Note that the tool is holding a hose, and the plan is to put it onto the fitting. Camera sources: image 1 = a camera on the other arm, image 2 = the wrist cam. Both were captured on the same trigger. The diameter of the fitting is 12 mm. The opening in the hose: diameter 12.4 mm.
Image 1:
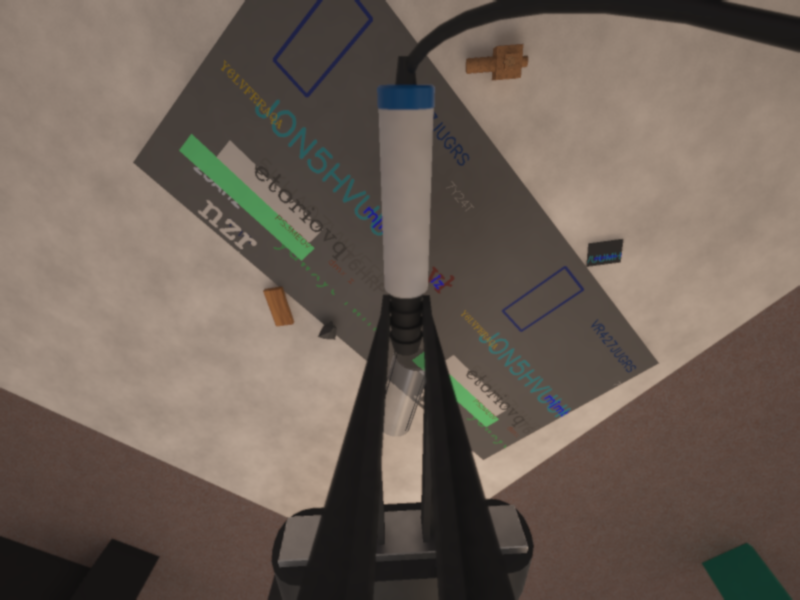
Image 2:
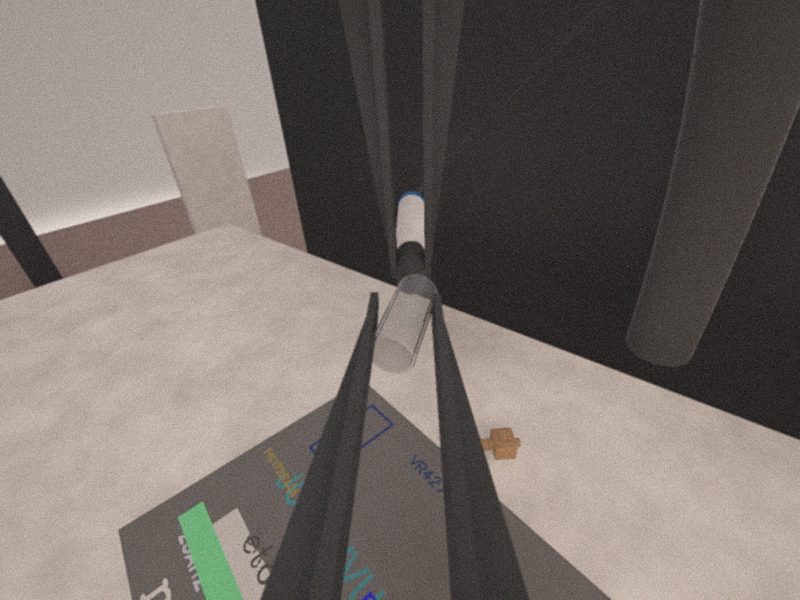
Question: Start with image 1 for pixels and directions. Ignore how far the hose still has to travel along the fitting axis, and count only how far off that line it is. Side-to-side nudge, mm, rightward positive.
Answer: -2.6 mm
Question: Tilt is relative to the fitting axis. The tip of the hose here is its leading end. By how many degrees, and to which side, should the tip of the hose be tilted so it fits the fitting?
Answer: 13.1° to the left
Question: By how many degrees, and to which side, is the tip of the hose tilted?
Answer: 13.1° to the right
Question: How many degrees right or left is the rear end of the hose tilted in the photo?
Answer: 13.1° left.
